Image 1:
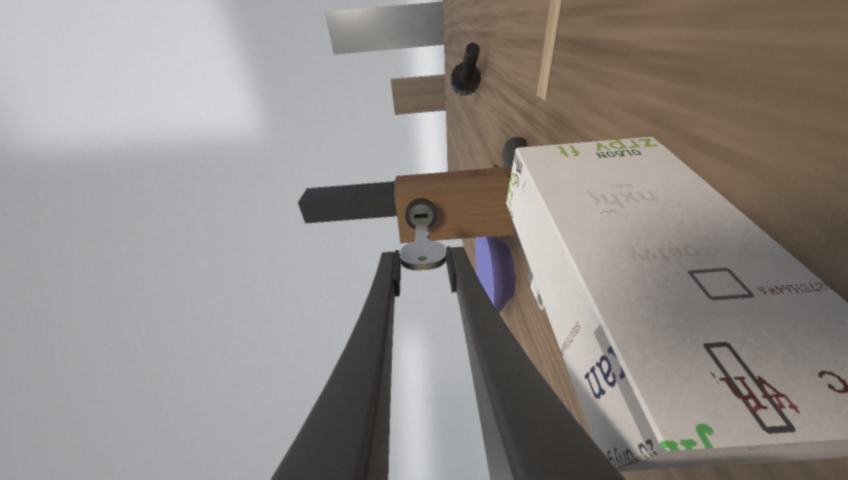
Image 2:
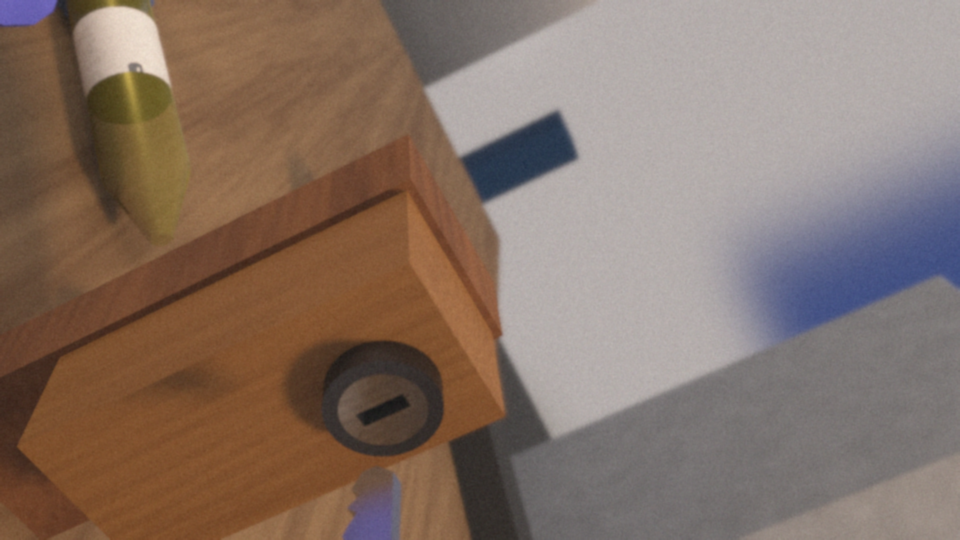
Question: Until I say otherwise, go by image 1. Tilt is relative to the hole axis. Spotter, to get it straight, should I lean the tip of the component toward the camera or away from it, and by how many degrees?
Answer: Away from the camera, 6°
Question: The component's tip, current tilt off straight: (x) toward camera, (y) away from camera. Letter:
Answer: x
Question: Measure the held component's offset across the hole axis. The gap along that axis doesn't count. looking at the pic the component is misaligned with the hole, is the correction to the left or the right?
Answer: to the left
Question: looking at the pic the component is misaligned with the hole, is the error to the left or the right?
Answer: to the right
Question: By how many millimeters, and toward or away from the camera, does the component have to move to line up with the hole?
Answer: 1 mm toward the camera.
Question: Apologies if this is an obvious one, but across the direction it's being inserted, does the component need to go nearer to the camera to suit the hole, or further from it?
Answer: nearer
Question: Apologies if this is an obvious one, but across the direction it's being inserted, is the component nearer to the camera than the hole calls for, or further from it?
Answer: further
